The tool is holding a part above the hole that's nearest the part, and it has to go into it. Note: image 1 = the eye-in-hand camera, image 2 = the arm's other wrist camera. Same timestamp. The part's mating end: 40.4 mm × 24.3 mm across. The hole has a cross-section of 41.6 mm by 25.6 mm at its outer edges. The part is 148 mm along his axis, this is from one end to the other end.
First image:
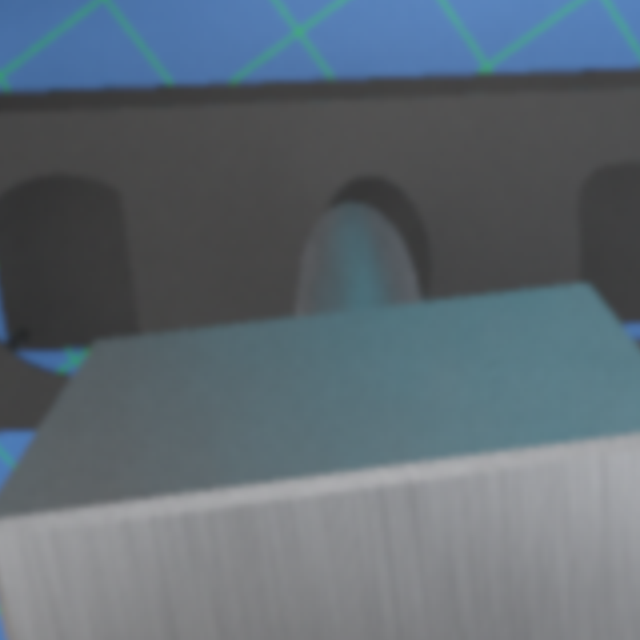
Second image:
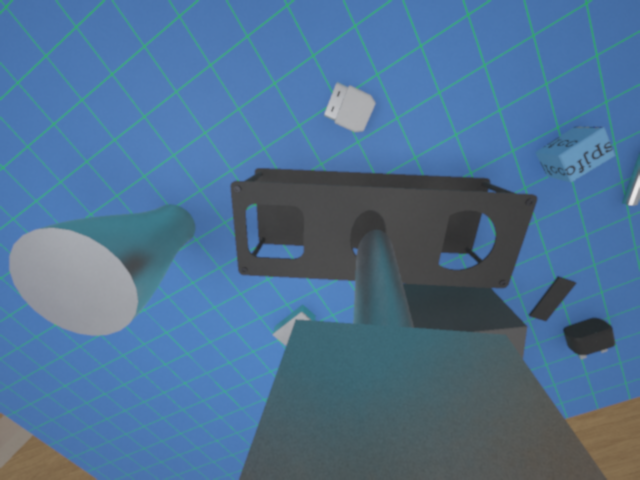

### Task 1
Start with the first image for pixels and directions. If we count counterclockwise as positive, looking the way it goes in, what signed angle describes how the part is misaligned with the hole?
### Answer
3°
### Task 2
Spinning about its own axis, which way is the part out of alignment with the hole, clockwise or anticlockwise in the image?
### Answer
It's out anticlockwise.
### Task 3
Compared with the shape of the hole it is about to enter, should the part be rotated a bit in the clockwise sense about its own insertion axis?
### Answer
Yes
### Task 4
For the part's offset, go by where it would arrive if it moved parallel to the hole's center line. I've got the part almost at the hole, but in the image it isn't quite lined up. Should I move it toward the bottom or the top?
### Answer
bottom
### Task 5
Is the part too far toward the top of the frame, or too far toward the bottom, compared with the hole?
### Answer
Too far toward the top
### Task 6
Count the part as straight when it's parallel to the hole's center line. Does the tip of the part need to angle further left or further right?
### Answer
Further right
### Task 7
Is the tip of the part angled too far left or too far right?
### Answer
Too far left
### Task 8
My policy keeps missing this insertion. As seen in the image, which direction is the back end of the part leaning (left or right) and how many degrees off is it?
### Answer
Right, 5 degrees
